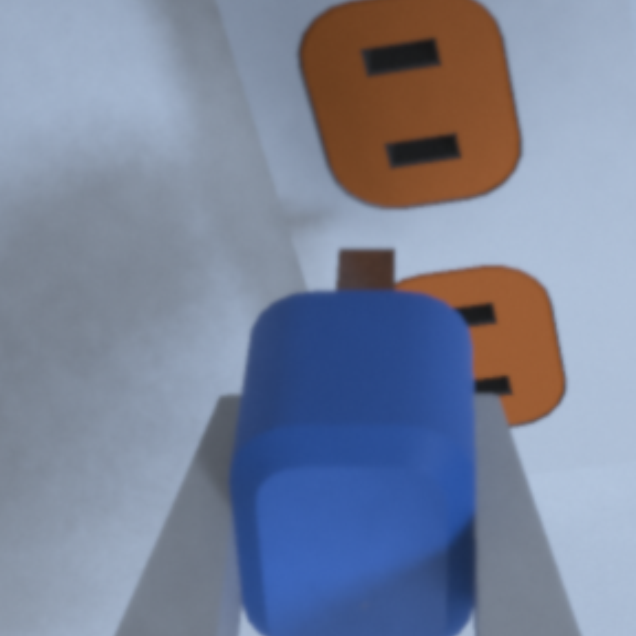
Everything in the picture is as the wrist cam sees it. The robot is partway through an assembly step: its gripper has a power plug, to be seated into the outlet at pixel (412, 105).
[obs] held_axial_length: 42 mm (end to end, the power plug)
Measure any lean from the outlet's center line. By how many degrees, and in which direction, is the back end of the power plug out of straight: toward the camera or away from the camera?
4°, toward the camera

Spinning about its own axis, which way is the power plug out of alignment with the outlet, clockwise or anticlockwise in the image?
It's out clockwise.

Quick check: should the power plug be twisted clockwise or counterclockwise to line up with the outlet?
counterclockwise

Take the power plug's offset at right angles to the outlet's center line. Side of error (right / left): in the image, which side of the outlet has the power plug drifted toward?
Left

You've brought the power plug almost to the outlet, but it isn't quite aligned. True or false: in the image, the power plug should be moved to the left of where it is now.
False

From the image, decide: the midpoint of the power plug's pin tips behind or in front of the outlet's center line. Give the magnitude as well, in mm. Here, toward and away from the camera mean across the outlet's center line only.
Behind, 17.4 mm

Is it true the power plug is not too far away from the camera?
No
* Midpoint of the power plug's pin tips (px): [368, 298]
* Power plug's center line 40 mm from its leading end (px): [355, 549]
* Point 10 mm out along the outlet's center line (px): [410, 157]
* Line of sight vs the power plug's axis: 36°
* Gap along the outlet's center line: 13.4 mm
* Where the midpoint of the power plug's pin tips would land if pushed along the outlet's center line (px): [373, 225]
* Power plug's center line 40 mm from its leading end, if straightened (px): [352, 570]
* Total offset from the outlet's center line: 17.8 mm
